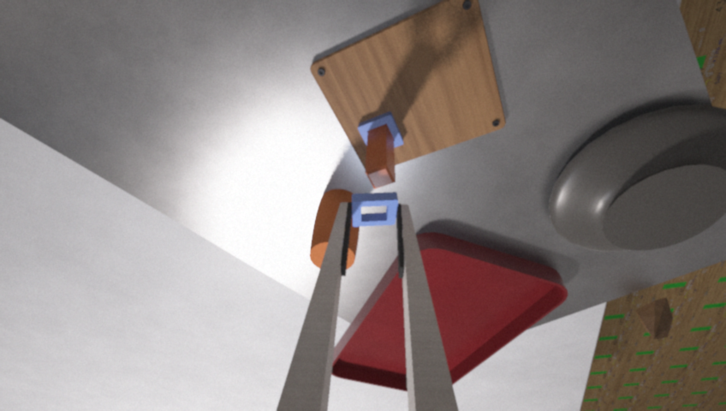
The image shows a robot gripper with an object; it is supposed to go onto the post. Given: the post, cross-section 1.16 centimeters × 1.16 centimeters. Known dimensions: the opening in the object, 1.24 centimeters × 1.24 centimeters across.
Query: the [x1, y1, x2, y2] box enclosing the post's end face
[368, 168, 392, 188]
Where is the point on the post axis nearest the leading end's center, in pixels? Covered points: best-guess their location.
(380, 195)
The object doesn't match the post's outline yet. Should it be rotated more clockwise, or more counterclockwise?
It should be rotated more counterclockwise.
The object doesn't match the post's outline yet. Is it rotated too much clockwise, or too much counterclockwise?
It's rotated too much clockwise.
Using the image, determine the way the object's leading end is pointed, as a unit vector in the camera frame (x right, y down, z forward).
[-0.07, -0.80, 0.60]
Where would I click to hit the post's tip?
(380, 178)
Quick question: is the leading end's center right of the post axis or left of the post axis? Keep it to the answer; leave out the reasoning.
Left
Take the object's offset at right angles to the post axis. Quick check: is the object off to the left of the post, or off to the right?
It's off to the left.
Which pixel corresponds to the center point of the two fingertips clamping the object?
(374, 208)
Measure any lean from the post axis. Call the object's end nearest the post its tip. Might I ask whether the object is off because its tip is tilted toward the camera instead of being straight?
Yes
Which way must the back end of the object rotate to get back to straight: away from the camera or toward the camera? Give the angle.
Toward the camera, 13°
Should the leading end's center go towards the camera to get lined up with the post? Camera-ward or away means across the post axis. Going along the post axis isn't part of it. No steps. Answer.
Yes
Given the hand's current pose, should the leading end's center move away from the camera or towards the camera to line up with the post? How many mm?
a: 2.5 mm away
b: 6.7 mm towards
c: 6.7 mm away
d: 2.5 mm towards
b
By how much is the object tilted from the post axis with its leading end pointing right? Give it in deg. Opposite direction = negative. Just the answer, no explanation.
-6
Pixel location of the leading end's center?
(373, 205)
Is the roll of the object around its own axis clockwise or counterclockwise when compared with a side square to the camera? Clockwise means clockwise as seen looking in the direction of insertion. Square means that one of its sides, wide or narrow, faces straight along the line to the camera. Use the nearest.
Clockwise
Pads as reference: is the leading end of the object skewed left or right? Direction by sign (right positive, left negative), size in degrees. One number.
-6
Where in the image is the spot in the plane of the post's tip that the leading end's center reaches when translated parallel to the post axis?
(374, 189)
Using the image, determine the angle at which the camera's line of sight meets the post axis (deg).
37°
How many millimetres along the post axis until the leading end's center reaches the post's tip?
12.6 mm
